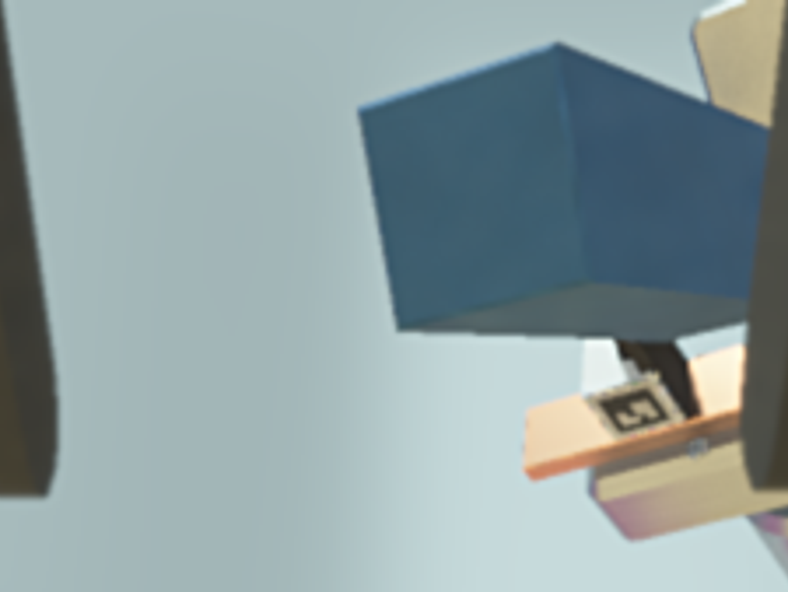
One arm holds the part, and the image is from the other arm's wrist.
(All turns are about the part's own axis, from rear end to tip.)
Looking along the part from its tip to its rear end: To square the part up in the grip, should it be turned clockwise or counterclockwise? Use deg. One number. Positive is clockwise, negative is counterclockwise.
-3.9
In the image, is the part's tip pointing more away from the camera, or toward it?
toward
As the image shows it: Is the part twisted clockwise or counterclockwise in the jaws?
clockwise
